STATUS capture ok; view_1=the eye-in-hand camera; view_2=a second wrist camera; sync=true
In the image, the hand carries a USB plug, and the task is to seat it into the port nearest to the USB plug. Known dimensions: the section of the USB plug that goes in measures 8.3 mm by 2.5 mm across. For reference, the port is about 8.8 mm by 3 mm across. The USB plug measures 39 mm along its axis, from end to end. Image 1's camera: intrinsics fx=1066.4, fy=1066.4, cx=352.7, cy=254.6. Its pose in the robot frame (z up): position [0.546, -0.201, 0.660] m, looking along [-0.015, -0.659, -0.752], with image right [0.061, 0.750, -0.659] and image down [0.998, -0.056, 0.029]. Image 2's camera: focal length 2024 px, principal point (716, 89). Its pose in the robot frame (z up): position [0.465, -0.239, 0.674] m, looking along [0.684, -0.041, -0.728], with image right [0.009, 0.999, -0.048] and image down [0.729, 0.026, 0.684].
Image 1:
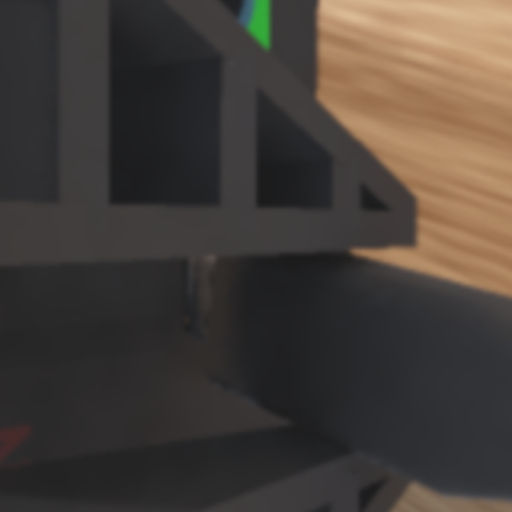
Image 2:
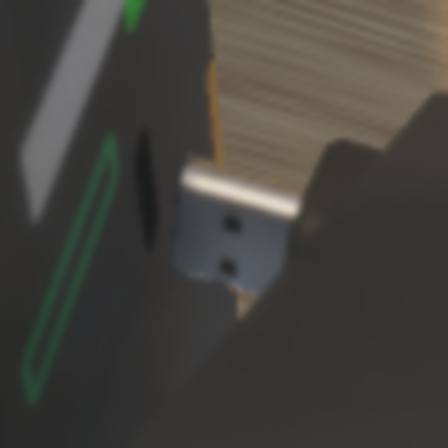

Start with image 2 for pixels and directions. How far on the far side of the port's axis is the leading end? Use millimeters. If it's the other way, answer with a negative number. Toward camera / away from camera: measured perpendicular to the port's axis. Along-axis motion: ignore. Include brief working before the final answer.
Image 2: leading end at (180, 213), port at (147, 191)
Image 1: leading end at (202, 291), port at (197, 287)
Let g be the gap along the axis, d the offset away from image 2's camera, and s the offset downward in image 2
s ≈ 1.0 mm
In image 2 it looks 1.9 mm out along the axis: 0.97 g + 0.23 d = 1.9
In image 1 it looks 0.3 mm across the axis (down is positive): 0.64 d + 0.77 s = 0.3
Solving: g = 2.1 mm, d = -0.7 mm
Answer: -0.7
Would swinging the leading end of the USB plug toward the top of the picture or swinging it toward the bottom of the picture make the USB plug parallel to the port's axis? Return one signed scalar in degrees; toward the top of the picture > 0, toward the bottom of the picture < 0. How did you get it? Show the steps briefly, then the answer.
Leading end at (180, 213)
10 mm back along its center line: (353, 263)
If it were straight, that would be at (360, 232)
The difference has a component of 31.9 px toward the bottom of the picture
At about 18.03 px/mm, that's 31.9 / 18.03 = 1.8 mm
Its back end leans asin(1.8 / 10) = 10° that way, so its leading end points toward the top of the picture
Answer: -10
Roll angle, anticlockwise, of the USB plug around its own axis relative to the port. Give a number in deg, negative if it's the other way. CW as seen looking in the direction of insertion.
-1
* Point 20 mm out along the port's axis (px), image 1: (366, 306)
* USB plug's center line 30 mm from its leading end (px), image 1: (447, 383)
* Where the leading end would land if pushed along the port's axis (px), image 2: (141, 209)
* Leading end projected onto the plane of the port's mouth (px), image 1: (186, 289)
